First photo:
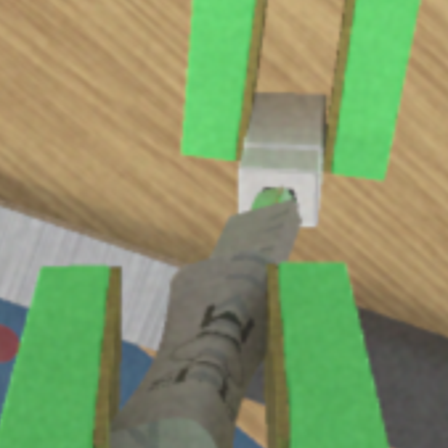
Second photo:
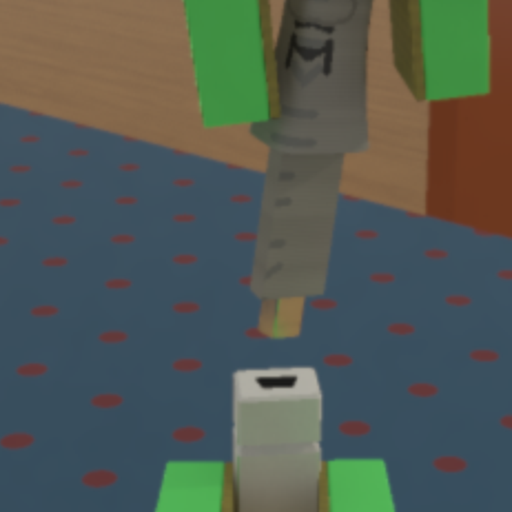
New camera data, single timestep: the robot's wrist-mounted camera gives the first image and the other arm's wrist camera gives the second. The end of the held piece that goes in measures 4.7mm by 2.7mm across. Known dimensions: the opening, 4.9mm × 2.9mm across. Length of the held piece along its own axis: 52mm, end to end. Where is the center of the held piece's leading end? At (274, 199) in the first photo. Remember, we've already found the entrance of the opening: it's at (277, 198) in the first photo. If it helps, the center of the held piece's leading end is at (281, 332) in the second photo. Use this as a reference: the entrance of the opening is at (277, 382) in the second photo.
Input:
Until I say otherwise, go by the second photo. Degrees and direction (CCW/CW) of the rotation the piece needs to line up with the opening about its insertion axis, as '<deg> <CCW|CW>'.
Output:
21.7 CW
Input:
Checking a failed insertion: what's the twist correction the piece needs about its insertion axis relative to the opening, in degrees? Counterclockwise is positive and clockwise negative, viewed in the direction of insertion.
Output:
-21.7°
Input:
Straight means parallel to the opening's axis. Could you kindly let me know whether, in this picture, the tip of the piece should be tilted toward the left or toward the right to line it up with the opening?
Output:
The tip should be tilted toward the right.
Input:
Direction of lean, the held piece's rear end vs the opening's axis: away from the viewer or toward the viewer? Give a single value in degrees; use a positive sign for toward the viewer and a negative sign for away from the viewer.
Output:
-1.0
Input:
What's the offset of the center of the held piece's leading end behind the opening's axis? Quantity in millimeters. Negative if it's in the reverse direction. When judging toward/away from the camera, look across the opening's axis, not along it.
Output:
-3.9
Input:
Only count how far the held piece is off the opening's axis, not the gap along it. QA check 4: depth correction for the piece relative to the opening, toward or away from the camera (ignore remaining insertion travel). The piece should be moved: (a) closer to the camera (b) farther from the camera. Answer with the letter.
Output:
b
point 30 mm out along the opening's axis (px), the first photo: (257, 333)
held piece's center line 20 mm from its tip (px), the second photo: (305, 160)
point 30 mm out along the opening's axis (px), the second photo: (280, 130)
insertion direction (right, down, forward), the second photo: [-0.03, 0.96, 0.26]
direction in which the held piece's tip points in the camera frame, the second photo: [-0.15, 0.96, 0.23]
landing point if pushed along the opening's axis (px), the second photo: (280, 398)
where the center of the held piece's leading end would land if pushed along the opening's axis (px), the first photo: (279, 167)
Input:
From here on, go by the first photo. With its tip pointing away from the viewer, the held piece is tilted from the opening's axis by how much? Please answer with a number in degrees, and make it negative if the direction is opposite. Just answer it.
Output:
-1.1
